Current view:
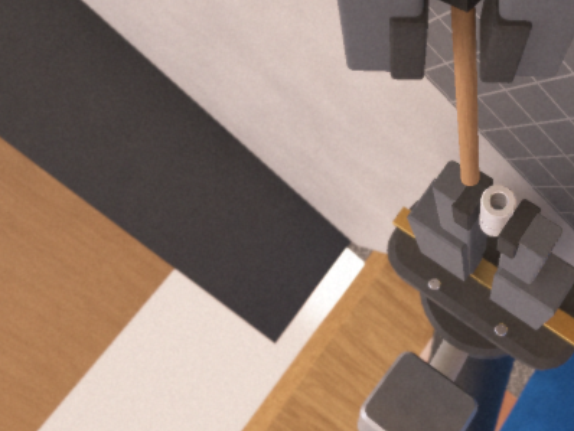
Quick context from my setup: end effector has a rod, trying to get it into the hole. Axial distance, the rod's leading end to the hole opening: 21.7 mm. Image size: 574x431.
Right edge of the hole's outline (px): [507, 200]
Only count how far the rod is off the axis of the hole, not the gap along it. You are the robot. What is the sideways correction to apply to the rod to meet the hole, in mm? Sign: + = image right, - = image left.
+7.5 mm
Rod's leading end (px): [470, 178]
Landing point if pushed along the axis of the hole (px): [469, 202]
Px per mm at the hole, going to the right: 3.9
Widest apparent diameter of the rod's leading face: 18 px
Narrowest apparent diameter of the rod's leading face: 15 px
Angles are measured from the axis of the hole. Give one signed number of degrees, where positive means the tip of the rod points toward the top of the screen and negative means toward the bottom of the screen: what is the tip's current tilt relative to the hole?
-18
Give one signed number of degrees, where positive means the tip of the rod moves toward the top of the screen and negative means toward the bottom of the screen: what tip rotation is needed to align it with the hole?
18
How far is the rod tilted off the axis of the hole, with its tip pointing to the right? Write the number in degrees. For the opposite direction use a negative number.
+1
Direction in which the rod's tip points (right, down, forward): [0.11, 0.59, 0.80]
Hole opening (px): [498, 200]
